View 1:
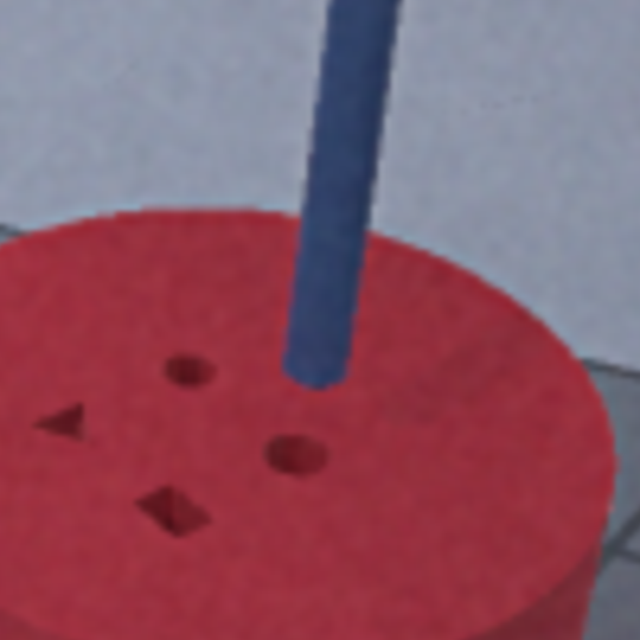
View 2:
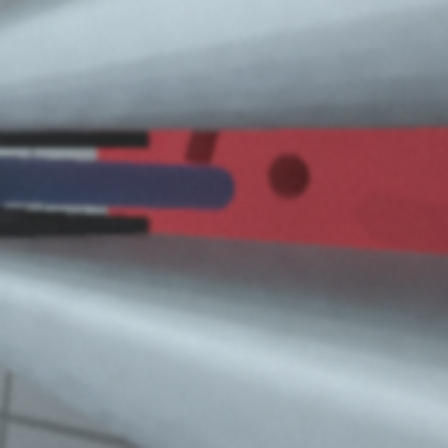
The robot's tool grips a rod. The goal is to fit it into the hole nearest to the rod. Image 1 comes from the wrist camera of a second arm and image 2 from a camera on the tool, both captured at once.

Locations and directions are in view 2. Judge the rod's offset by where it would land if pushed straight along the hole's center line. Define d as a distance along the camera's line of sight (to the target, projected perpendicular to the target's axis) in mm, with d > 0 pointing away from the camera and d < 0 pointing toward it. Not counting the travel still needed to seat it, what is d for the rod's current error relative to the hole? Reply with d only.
1

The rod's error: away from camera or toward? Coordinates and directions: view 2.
Away from the camera.

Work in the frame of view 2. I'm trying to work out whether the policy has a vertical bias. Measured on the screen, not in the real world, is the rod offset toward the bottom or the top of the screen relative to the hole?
Bottom

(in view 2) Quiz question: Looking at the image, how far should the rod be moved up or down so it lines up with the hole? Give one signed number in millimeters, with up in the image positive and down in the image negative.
+1 mm

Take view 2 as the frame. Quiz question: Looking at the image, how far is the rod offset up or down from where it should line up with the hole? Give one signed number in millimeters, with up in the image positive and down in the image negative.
-1 mm

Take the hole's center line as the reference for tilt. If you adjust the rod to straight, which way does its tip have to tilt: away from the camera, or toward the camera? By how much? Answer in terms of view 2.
Toward the camera, 5 degrees

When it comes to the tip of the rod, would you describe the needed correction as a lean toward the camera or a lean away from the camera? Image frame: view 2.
Toward

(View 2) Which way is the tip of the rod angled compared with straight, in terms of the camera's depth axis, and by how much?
Away from the camera, 5°

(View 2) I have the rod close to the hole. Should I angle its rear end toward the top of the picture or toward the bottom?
Bottom

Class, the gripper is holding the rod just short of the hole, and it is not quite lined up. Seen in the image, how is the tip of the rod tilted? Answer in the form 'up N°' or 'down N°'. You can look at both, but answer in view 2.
down 2°

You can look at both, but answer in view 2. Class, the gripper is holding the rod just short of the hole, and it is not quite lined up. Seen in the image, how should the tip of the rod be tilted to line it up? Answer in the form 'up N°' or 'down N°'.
up 2°
